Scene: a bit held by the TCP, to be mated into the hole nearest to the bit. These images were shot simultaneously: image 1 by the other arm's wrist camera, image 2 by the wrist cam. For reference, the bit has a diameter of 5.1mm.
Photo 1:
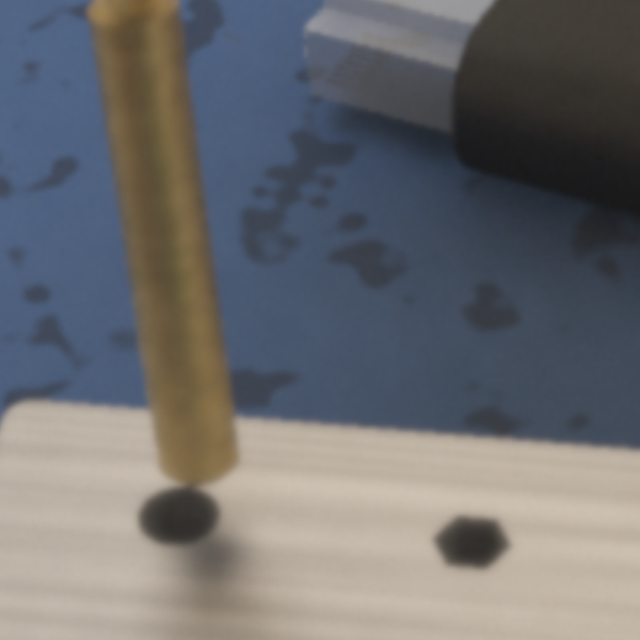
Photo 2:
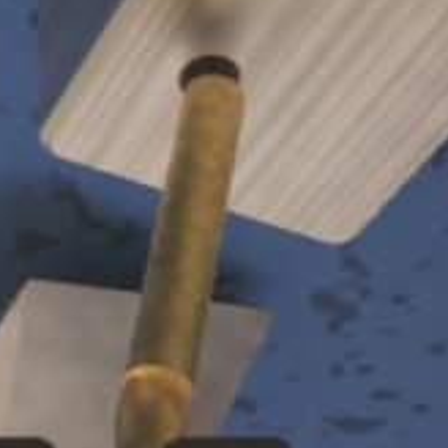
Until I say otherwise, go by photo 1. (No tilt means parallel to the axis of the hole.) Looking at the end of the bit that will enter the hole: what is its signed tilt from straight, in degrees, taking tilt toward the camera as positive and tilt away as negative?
12°
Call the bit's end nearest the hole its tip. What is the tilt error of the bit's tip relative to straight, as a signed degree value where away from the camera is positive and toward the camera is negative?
-12°
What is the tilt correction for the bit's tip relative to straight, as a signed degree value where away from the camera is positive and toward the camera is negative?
+12°
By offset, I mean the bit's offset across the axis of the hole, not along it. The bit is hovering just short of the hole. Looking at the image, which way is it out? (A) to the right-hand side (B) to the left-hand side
A
